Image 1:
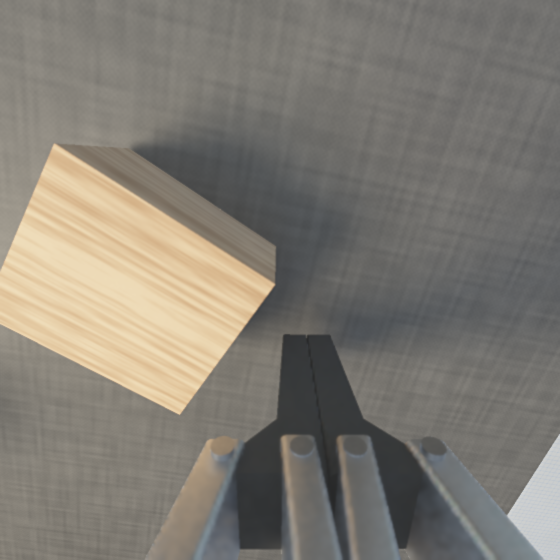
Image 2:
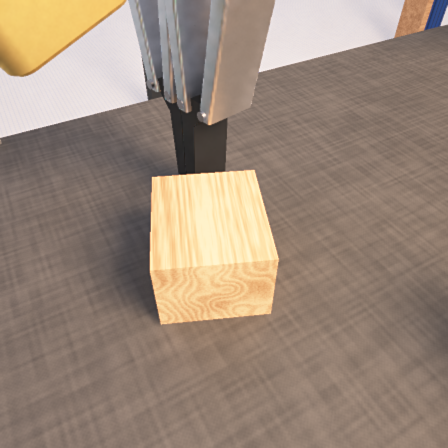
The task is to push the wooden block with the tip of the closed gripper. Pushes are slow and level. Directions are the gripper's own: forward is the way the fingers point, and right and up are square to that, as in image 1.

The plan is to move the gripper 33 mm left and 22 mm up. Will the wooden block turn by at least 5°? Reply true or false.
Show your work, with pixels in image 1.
The push goes from [305, 362] to [203, 303].
In image 1, it goes mostly left.
The center of mass is at [152, 274]. Projected to the push's height, it's at [156, 271].
The push's line passes through the center of mass.
Pushing left, through the center of mass, slides it with almost no turn.
Answer: false
